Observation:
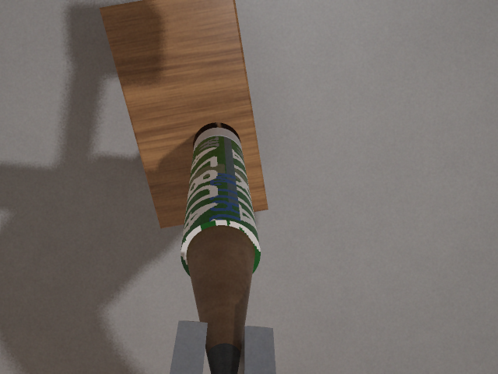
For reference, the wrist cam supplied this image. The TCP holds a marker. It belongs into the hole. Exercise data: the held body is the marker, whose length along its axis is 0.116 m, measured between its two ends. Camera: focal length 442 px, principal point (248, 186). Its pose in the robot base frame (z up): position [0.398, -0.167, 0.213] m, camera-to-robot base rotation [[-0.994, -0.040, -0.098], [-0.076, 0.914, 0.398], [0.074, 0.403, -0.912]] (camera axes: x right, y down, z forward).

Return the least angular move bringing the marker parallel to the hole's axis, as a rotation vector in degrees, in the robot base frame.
[0, 0, 0]

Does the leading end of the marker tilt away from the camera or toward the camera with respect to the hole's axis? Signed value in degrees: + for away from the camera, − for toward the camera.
0

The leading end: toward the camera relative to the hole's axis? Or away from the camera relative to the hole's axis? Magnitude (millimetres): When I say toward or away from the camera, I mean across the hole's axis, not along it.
Toward, 0.1 mm

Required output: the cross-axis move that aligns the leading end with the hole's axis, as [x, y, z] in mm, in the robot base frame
[0.3, 0.1, 0.0]
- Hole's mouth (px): (217, 145)
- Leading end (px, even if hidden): (217, 149)
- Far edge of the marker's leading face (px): (218, 169)
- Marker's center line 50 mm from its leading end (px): (219, 207)
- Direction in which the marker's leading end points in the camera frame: [-0.07, -0.40, 0.91]
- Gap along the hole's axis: 5.4 mm
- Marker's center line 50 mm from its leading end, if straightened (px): (219, 207)
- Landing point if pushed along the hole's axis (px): (217, 145)
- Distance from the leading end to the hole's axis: 0.3 mm
